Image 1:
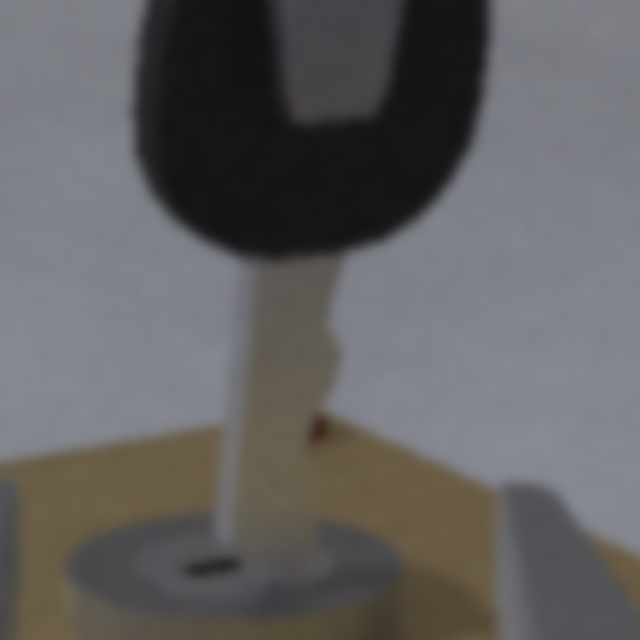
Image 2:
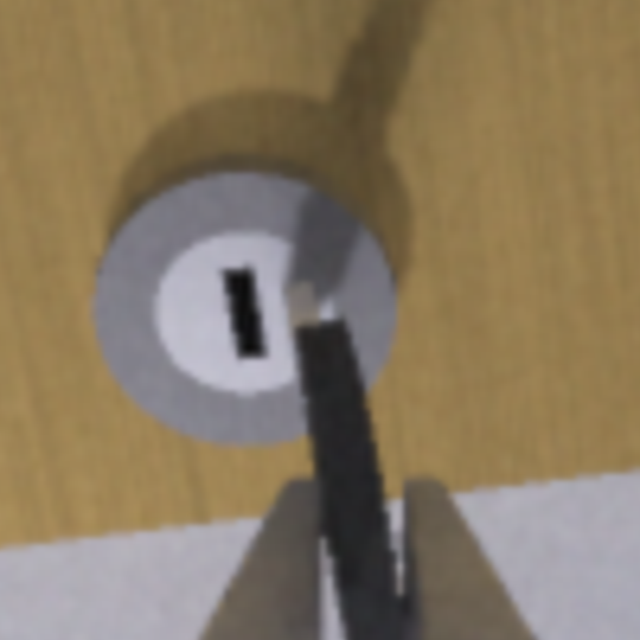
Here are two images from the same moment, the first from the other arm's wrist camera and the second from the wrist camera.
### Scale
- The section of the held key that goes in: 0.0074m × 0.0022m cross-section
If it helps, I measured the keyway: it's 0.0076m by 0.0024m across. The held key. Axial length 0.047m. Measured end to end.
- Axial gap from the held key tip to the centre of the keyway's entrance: 0.3 mm
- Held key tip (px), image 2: x=298, y=306
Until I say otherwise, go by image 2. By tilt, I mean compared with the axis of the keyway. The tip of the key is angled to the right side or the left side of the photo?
It is angled to the left side.
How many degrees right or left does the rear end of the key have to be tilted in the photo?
6° left.
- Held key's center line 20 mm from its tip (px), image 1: x=293, y=291
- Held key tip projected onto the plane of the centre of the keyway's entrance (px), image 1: x=267, y=580
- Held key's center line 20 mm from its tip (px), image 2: x=327, y=419
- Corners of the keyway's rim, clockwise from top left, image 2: x=221, y=269, x=253, y=265, x=268, y=356, x=237, y=359
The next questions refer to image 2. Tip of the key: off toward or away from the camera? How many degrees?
Away, 3°
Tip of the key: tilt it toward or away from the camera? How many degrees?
Toward, 3°
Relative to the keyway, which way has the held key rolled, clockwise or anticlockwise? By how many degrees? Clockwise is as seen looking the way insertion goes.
0 degrees
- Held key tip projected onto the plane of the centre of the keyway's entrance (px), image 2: x=298, y=304
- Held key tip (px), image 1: x=267, y=575
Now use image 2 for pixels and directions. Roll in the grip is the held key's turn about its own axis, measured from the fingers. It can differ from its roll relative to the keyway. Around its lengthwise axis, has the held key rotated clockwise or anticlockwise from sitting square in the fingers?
Anticlockwise
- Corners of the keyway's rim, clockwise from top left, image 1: x=176, y=568, x=274, y=549, x=292, y=559, x=194, y=578
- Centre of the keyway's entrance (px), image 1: x=234, y=563
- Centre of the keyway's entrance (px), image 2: x=245, y=313
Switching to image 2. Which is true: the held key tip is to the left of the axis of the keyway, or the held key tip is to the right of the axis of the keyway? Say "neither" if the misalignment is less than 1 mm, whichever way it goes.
Right
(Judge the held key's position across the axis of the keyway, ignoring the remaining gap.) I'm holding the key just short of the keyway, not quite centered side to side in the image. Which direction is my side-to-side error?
Rightward.
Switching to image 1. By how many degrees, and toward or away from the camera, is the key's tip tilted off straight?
5 degrees, away from the camera.
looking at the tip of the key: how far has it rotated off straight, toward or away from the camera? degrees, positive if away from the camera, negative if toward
+5°
